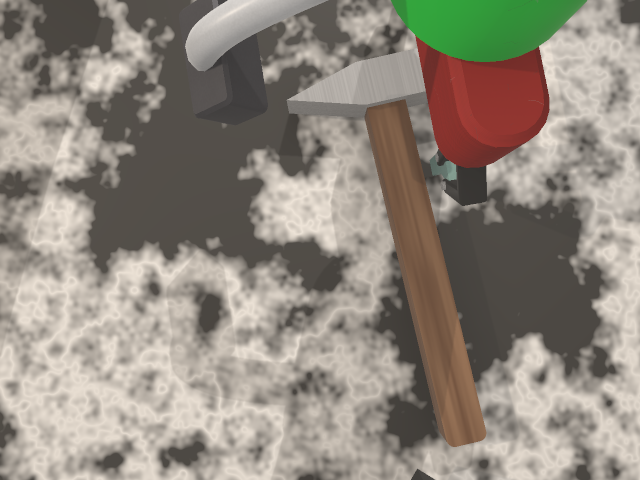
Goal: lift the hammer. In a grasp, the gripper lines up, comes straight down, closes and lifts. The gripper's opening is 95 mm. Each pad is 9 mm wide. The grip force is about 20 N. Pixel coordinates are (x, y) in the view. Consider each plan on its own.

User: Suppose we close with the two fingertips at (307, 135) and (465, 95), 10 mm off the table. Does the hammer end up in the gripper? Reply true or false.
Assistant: true

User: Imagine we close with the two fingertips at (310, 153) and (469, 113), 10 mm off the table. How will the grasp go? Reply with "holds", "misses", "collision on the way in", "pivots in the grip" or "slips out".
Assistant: holds

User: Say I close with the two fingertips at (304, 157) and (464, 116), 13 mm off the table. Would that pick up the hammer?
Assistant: Yes.

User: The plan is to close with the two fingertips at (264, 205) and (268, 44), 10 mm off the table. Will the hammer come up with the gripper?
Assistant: No

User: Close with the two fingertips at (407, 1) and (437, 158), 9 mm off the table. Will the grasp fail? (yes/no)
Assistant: no
